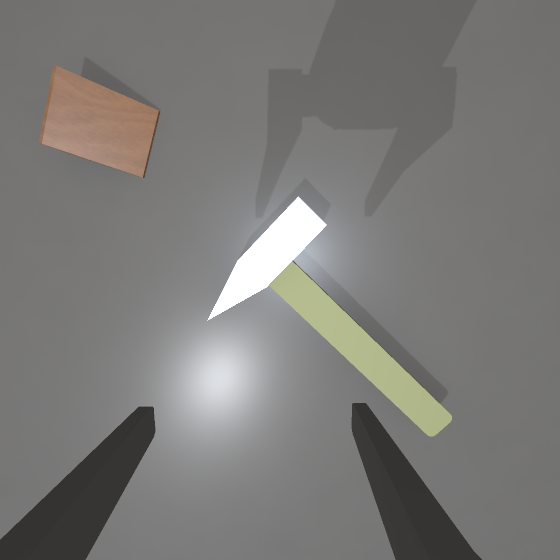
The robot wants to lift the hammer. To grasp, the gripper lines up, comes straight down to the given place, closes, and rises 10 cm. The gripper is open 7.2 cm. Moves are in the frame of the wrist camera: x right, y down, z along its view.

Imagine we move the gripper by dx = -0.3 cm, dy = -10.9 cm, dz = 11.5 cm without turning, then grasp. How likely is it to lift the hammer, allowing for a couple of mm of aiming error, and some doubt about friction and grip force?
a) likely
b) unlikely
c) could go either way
b

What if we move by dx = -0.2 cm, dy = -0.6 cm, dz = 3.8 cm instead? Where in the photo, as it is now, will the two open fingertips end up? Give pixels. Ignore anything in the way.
(181, 372) and (329, 370)

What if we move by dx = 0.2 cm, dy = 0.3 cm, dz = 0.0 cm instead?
(160, 428) and (358, 425)

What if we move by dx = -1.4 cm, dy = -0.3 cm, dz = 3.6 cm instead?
(156, 378) and (306, 375)

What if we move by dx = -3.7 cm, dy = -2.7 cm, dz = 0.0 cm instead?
(52, 344) and (249, 341)
